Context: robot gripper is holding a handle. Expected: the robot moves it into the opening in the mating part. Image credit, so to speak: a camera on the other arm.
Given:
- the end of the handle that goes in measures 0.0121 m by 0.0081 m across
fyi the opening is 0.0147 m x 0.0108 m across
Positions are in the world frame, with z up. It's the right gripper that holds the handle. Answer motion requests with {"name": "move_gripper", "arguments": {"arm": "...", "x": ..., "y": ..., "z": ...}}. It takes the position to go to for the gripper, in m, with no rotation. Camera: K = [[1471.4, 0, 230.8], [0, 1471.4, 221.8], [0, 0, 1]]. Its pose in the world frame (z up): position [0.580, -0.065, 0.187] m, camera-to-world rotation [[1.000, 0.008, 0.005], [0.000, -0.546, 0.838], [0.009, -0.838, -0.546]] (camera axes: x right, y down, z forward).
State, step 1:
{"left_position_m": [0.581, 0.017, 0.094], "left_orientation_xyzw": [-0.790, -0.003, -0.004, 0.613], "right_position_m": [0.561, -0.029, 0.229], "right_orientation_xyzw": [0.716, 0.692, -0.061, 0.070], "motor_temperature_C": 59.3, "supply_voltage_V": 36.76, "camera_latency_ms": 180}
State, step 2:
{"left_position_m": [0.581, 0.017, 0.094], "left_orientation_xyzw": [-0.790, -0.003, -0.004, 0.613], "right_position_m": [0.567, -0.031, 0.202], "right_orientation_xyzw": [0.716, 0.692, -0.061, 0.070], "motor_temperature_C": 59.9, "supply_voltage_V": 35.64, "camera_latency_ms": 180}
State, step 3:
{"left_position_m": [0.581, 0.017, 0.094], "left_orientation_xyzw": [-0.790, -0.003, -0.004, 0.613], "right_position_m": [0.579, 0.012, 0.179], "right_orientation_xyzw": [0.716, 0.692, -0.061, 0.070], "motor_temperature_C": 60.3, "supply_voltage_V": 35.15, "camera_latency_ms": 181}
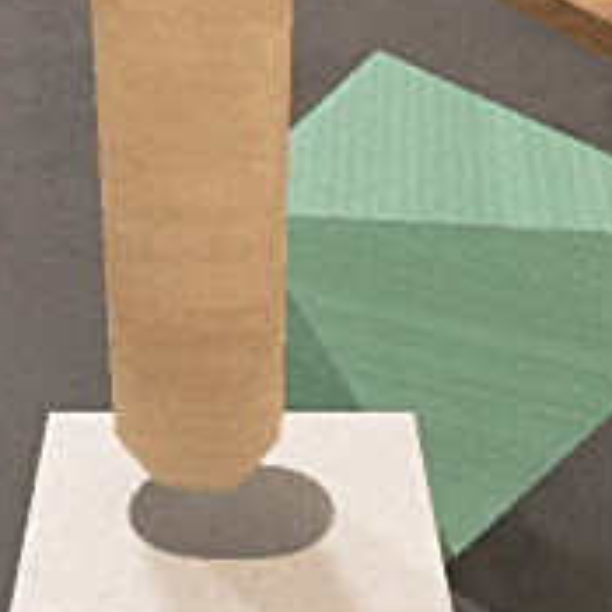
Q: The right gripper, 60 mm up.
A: {"name": "move_gripper", "arguments": {"arm": "right", "x": 0.579, "y": 0.012, "z": 0.239}}
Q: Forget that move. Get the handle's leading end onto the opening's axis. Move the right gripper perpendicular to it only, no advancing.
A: {"name": "move_gripper", "arguments": {"arm": "right", "x": 0.581, "y": 0.008, "z": 0.179}}
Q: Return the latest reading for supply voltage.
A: 35.15 V
